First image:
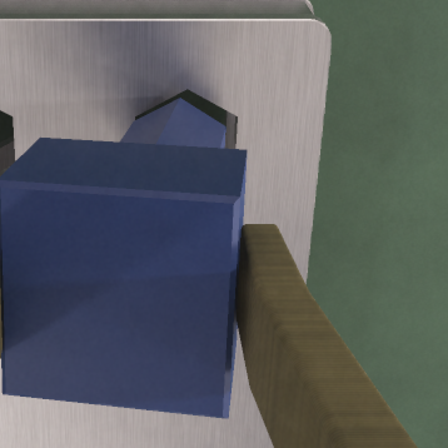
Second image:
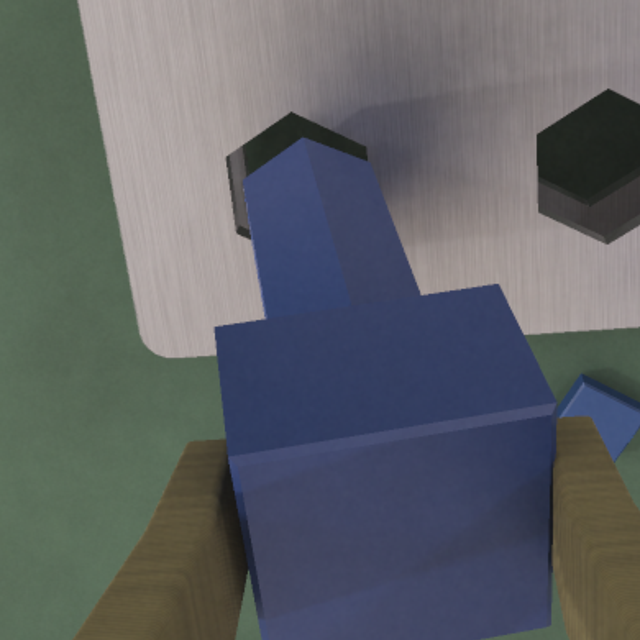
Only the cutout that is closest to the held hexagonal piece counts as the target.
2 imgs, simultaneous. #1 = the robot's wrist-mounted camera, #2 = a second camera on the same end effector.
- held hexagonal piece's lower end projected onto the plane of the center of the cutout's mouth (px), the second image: [312, 194]
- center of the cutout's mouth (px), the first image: [185, 143]
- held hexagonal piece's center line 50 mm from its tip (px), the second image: [347, 341]
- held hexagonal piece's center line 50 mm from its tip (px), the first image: [153, 207]
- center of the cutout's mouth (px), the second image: [300, 190]
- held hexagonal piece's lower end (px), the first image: [178, 149]
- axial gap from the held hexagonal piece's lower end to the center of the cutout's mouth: 6.1 mm
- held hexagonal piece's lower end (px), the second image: [310, 204]
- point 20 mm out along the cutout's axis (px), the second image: [292, 224]
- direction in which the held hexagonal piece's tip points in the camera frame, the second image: [-0.18, -0.56, 0.81]
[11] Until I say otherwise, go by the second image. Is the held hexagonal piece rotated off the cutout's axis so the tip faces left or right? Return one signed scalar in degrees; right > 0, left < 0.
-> -12
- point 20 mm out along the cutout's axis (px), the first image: [190, 175]
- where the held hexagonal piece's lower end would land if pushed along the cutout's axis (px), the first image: [177, 140]
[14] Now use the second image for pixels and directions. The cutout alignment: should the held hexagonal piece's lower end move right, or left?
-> left
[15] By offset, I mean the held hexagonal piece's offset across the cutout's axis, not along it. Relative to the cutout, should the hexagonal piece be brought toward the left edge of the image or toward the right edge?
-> It should be brought toward the left edge.
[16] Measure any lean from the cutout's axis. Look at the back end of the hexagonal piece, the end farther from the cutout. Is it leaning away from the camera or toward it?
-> Away
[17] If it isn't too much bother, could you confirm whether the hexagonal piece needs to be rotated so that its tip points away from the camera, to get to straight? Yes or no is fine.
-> Yes
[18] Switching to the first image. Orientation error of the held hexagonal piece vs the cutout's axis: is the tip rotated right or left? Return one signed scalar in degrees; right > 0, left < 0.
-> 8
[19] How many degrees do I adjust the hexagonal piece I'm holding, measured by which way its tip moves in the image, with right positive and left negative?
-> -8°
